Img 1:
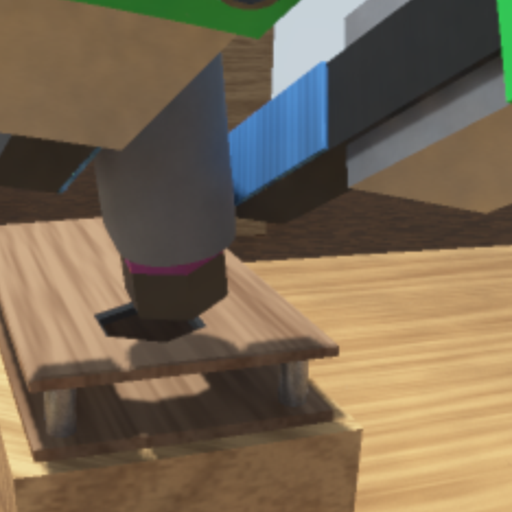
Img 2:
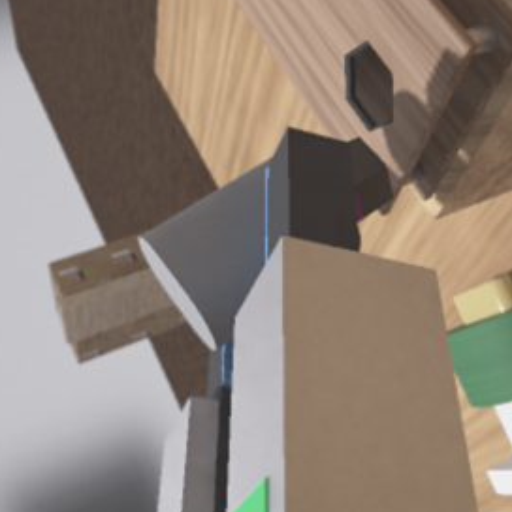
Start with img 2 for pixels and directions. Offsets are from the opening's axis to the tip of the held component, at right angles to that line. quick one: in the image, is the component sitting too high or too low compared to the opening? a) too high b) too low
b
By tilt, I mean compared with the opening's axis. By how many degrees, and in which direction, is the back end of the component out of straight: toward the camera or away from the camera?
3.3°, away from the camera
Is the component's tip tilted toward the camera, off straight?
Yes.
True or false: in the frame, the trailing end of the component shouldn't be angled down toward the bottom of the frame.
True
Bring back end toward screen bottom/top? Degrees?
Toward screen top, 13.4°
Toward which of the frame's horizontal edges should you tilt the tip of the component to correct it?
Toward the bottom edge
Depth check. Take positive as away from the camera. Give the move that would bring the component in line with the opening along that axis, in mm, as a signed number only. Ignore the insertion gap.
+9.7
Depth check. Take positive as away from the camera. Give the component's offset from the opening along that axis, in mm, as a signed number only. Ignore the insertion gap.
-9.7
